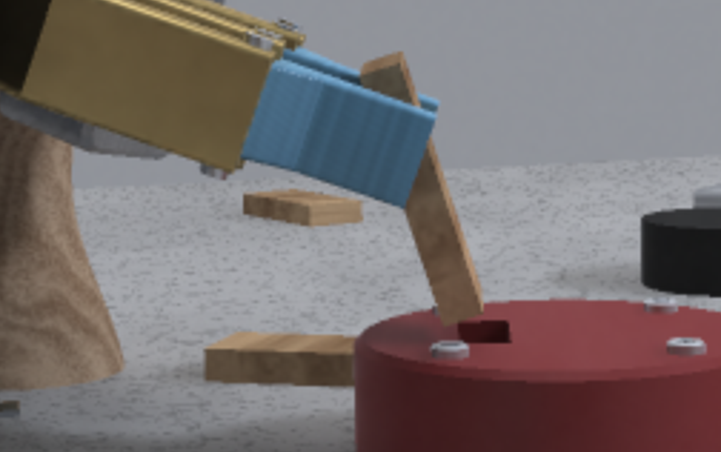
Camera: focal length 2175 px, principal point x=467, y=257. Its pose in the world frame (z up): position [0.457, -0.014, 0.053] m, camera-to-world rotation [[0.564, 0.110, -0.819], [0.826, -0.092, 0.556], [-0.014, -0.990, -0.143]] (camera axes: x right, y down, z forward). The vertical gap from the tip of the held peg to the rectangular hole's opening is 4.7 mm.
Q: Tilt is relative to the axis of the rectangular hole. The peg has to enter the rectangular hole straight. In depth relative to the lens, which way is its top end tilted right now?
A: Toward the lens

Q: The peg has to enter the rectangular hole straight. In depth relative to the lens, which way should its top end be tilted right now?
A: Away from the lens

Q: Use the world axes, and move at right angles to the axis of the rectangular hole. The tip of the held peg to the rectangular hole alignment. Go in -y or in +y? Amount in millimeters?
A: +y, 4 mm

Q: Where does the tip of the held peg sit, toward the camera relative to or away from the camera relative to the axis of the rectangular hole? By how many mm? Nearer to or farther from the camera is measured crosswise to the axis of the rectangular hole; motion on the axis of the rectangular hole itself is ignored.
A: Unclear from this view: probably between 11 mm toward and 1 mm away. I'd look again from closer, or from another side.

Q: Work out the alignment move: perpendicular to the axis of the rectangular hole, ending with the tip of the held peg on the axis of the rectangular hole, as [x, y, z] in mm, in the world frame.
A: [-0.3, 4.4, 0.0]

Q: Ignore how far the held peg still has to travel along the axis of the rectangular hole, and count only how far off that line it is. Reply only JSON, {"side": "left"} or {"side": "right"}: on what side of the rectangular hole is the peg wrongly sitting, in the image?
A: {"side": "left"}

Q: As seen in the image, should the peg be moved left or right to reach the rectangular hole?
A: Right

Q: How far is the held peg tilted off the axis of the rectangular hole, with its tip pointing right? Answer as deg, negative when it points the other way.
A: 17

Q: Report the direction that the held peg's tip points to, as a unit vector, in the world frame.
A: [0.12, 0.28, -0.95]

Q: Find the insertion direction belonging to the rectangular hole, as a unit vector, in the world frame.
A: [0.00, 0.00, -1.00]
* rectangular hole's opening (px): x=484, y=331
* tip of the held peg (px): x=463, y=307
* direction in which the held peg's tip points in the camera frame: [0.31, 0.93, 0.19]
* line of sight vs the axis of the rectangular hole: 80°
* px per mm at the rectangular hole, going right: 5.9
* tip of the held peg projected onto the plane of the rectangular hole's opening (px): x=463, y=335
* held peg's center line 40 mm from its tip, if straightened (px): x=459, y=68
